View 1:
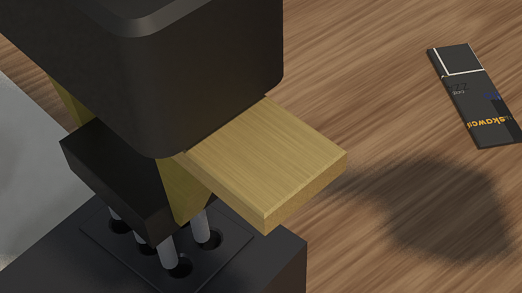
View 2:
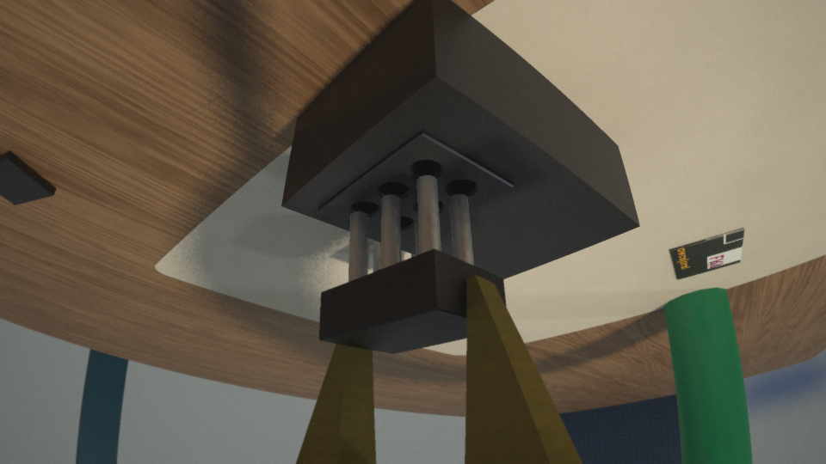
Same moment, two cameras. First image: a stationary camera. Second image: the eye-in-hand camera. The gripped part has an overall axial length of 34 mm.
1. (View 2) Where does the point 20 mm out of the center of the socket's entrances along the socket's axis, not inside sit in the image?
(411, 271)
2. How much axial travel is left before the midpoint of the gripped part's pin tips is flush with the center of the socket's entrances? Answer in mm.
1.5 mm
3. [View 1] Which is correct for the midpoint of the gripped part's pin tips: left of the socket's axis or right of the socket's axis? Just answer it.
left
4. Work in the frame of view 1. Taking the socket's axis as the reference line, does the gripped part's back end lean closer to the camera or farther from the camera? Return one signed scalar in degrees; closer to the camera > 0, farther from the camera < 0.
1
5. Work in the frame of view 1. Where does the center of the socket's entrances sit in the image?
(165, 230)
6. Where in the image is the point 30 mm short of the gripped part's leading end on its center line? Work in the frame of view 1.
(141, 160)
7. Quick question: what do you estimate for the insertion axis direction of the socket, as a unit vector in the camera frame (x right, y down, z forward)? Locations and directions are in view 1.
[0.03, 0.67, 0.74]
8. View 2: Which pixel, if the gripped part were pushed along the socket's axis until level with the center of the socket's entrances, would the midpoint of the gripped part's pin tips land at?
(407, 202)
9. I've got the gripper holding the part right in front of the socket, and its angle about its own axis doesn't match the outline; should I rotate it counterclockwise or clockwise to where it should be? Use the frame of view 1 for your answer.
Rotate it 6° counterclockwise.
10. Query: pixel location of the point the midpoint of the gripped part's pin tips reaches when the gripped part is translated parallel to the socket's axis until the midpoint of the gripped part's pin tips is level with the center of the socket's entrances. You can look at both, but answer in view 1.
(160, 227)
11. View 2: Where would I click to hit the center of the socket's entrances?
(411, 199)
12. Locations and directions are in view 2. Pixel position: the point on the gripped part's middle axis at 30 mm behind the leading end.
(410, 320)
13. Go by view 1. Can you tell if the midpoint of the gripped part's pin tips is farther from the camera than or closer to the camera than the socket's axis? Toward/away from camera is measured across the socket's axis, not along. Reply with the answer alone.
farther
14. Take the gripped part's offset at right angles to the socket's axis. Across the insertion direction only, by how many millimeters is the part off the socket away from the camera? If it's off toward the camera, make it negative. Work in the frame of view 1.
+1.5 mm
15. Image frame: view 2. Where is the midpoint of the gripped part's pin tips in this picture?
(407, 207)
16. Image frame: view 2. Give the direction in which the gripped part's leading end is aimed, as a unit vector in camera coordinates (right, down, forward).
[-0.03, -0.90, 0.44]
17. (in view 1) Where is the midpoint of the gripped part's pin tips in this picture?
(160, 224)
